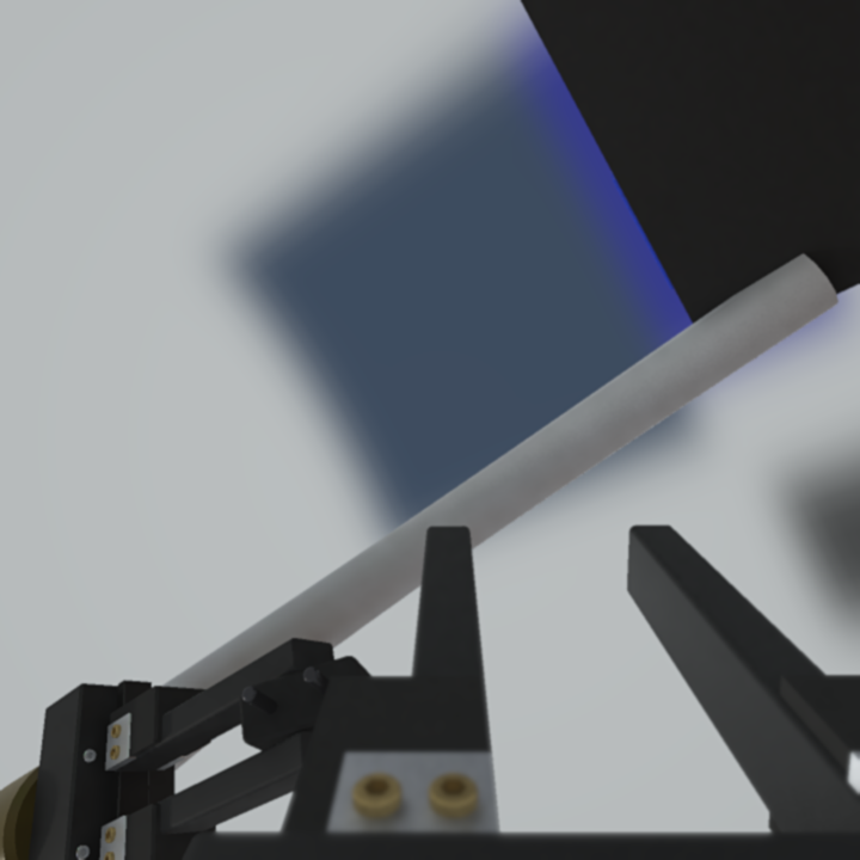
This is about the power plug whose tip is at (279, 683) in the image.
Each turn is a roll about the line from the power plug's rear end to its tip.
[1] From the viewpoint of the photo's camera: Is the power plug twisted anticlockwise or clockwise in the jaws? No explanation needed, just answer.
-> Anticlockwise
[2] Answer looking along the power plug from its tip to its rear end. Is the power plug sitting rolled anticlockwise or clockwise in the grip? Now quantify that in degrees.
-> 2.4° anticlockwise
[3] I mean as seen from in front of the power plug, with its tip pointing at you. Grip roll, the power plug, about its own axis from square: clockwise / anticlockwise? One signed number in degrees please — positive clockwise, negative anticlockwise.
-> -2.4
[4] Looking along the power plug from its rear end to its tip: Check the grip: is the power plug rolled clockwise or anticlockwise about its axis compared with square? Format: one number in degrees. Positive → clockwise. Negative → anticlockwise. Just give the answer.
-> +2.4
